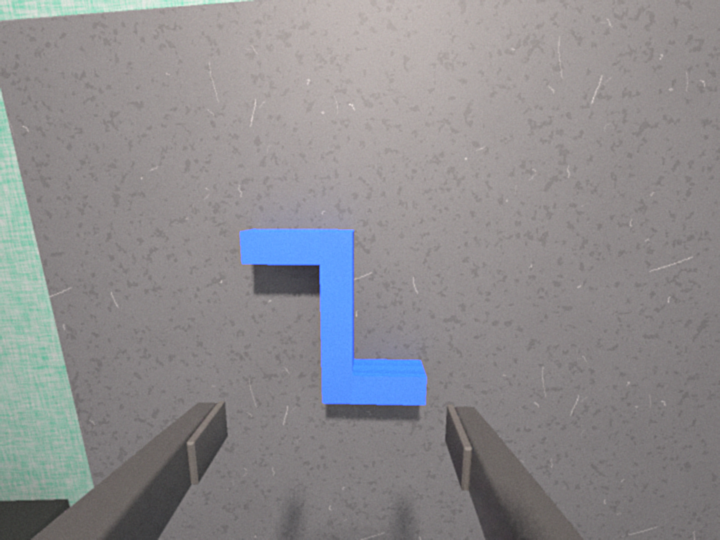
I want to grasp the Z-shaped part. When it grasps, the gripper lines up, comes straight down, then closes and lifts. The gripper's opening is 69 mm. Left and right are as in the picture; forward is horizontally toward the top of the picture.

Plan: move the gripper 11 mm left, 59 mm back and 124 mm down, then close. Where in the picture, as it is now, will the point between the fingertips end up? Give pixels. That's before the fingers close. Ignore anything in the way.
(338, 385)

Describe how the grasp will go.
A finger hits the Z-shaped part on the way in.
